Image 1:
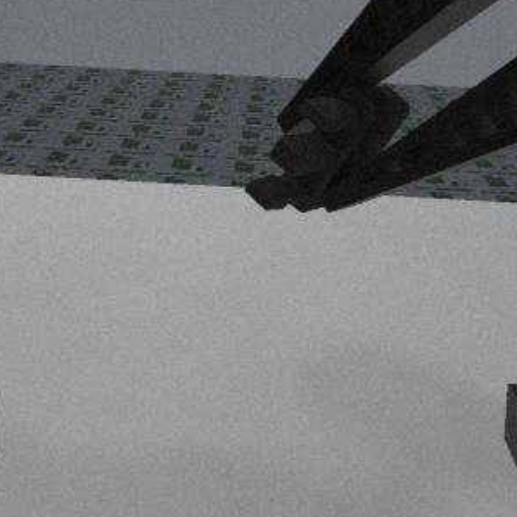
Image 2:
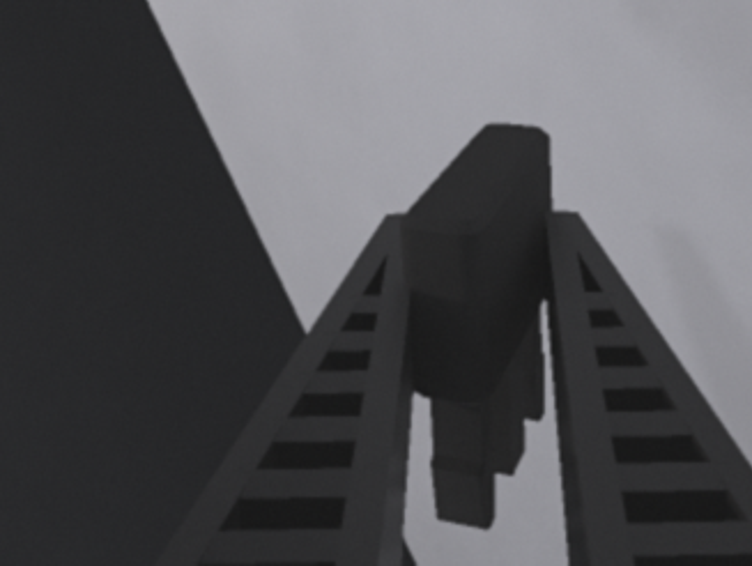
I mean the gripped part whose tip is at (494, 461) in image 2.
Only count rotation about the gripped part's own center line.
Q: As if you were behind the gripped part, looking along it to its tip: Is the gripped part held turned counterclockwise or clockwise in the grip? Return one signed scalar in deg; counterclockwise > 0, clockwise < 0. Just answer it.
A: -19.8

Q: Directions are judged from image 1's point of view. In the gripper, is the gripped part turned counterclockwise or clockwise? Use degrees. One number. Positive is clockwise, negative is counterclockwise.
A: -19.8

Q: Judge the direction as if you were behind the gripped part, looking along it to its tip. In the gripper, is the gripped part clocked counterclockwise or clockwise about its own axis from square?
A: Clockwise
